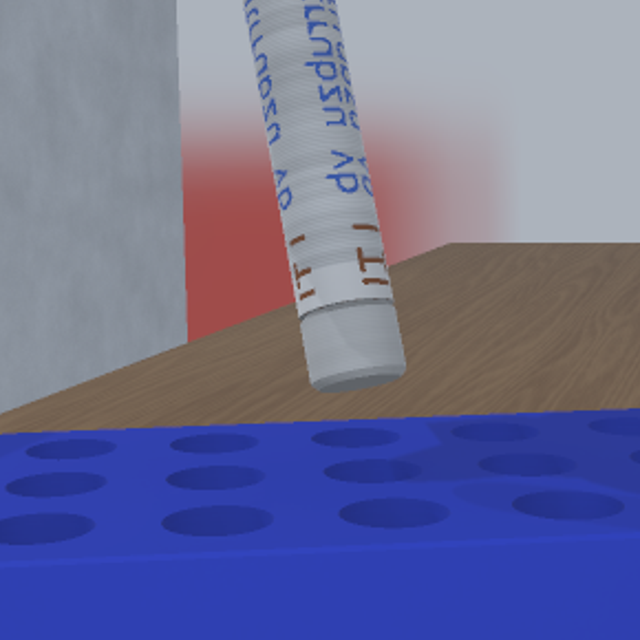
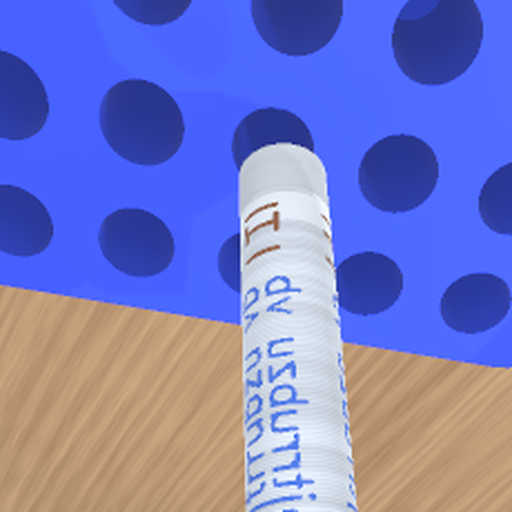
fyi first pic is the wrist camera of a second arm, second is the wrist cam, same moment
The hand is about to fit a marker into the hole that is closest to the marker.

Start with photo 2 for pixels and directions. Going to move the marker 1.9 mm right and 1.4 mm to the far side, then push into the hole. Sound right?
Not yet. That move goes the wrong way. Swing the marker's rear end 5.7° left and 19.9° to the near side, pivoting on its leading end. Move the marker 1.9 mm left and 1.4 mm to the far side. Then push it straight in.
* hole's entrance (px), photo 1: [373, 470]
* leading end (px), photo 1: [360, 383]
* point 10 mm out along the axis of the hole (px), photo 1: [371, 403]
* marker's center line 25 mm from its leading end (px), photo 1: [329, 219]
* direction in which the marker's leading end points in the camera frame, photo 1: [0.17, 0.96, -0.23]
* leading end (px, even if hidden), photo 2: [282, 174]
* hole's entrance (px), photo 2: [273, 150]
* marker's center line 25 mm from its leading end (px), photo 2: [289, 296]
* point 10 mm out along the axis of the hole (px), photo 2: [270, 173]
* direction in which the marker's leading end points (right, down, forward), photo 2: [-0.06, -0.89, 0.45]
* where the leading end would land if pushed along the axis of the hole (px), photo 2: [284, 143]
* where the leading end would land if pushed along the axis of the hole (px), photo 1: [361, 473]

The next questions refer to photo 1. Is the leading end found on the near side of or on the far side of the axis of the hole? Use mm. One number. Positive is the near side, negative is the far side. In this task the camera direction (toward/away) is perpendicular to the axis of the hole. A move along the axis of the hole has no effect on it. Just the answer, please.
1.7

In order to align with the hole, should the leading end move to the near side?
no

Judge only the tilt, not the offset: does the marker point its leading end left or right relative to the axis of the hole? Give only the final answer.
right
